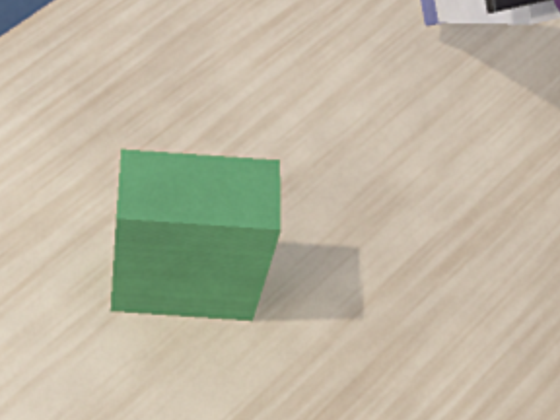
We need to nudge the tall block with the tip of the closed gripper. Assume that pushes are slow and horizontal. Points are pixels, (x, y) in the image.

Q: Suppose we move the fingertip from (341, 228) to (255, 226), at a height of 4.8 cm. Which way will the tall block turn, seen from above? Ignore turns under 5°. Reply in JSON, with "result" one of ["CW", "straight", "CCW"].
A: {"result": "straight"}
